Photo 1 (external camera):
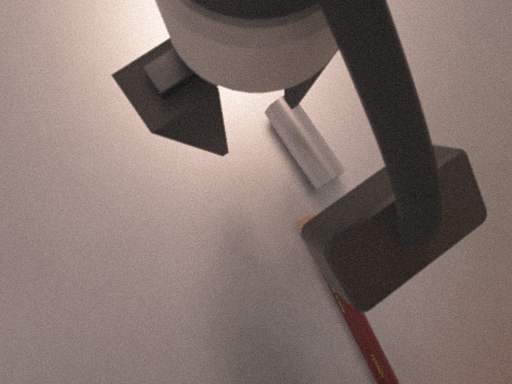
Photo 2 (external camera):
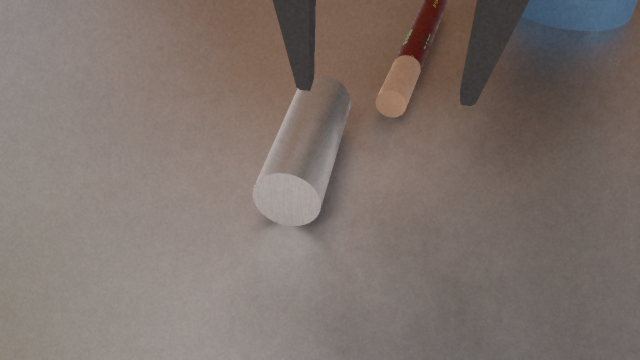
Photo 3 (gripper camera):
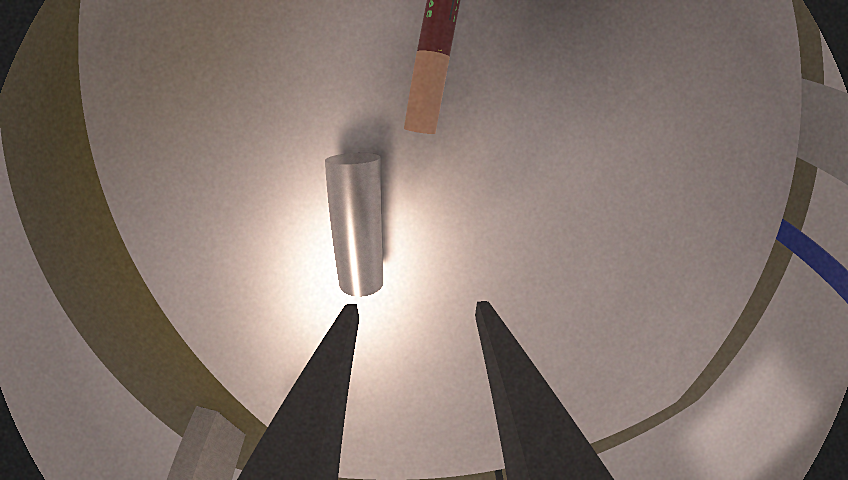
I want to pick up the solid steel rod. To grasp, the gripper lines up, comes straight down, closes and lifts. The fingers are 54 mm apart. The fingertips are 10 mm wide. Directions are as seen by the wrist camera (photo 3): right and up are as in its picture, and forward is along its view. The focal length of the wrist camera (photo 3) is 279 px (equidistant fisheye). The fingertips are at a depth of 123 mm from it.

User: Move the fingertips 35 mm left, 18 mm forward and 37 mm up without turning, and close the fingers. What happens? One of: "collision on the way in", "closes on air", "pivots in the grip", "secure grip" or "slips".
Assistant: slips

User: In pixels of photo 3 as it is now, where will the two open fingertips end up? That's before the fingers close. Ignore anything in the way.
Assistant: (303, 231) and (403, 229)

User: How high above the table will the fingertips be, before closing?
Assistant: 23 mm

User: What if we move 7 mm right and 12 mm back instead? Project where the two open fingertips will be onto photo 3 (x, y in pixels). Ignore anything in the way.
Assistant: (367, 318) and (496, 314)

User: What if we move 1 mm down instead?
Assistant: (358, 312) and (475, 310)

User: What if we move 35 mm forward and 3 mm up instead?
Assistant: (371, 290) and (465, 288)
